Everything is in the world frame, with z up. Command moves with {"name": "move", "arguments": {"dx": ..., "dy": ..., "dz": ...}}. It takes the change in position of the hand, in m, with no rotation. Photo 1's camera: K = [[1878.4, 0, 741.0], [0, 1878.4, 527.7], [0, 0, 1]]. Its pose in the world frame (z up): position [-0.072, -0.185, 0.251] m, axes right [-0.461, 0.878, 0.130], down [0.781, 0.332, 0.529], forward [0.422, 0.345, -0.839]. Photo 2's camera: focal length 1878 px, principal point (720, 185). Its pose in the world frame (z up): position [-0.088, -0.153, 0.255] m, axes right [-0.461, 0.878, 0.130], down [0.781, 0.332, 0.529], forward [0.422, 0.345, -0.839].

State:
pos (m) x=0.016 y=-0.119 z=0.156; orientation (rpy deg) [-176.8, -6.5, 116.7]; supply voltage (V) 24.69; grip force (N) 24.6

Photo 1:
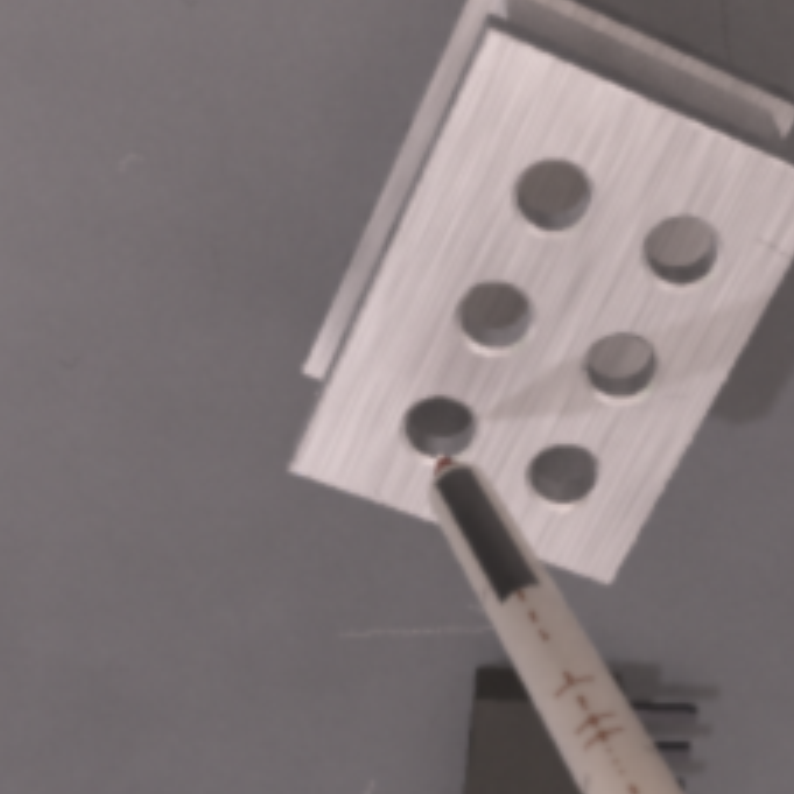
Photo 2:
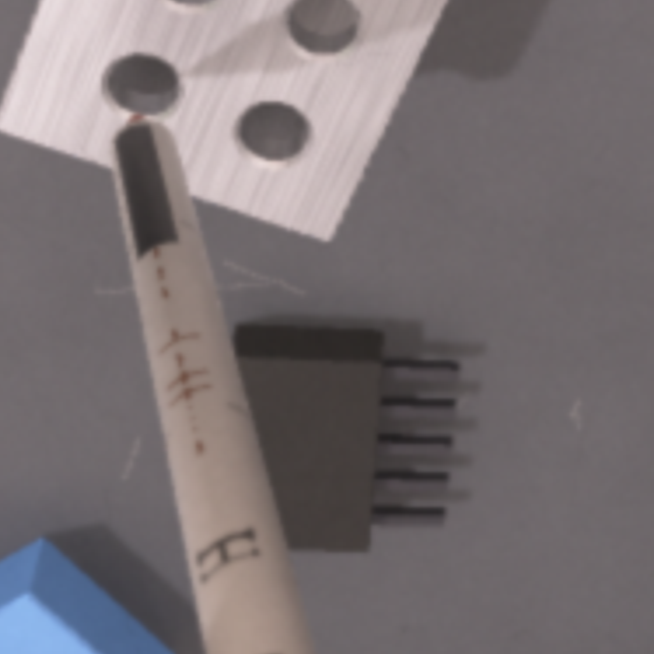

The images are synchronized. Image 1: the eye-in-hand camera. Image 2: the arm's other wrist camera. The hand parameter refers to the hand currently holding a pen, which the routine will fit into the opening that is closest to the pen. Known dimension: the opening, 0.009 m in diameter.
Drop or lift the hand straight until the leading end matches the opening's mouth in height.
{"name": "move", "arguments": {"dx": 0.000, "dy": 0.000, "dz": -0.007}}
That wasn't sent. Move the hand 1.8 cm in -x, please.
{"name": "move", "arguments": {"dx": -0.018, "dy": 0.000, "dz": 0.000}}
